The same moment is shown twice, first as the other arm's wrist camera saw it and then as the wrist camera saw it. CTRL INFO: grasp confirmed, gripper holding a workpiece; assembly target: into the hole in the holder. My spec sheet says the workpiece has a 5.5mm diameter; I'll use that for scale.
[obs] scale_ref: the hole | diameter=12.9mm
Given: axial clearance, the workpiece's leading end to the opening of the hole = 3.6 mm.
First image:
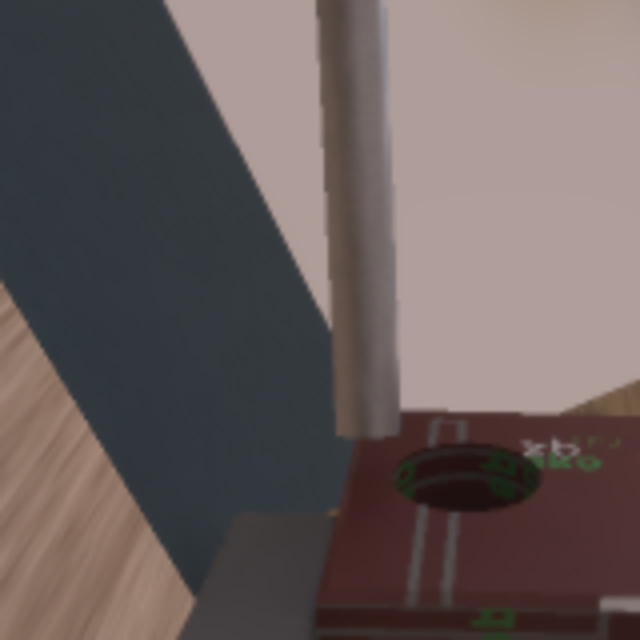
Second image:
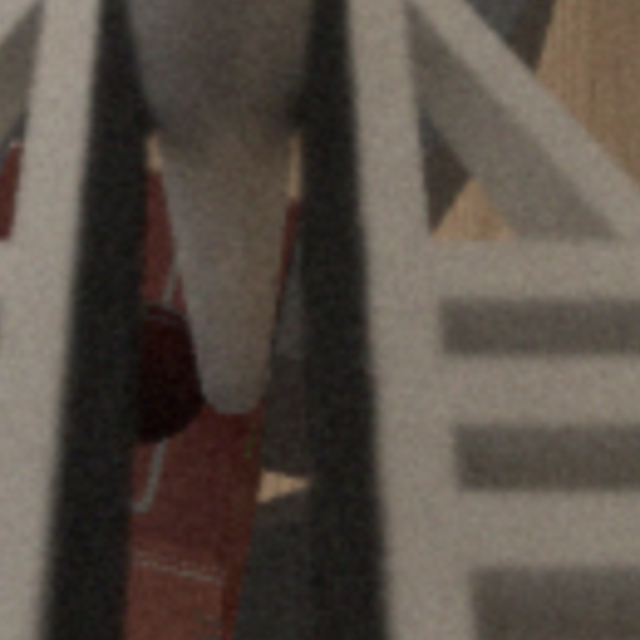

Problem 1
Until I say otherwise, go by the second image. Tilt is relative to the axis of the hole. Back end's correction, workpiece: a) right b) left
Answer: a
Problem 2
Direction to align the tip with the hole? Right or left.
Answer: left
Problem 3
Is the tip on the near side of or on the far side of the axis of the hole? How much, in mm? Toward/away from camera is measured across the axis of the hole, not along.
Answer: 2 mm to the near side
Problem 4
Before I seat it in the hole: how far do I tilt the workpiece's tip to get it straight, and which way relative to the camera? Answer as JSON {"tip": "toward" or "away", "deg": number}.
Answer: {"tip": "toward", "deg": 17}
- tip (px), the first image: (368, 433)
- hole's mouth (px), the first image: (467, 475)
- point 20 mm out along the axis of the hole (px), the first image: (469, 249)
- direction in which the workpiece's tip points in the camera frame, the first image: [0.01, 0.97, 0.24]
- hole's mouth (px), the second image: (139, 369)
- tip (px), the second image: (234, 378)
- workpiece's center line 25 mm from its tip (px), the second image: (232, 337)
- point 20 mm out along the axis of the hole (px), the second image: (134, 258)
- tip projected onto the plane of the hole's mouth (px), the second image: (233, 397)
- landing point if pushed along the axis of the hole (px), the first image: (370, 470)
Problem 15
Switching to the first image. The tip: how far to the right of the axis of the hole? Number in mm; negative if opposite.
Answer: -8
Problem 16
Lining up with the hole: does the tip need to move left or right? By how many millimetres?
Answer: 8 mm right
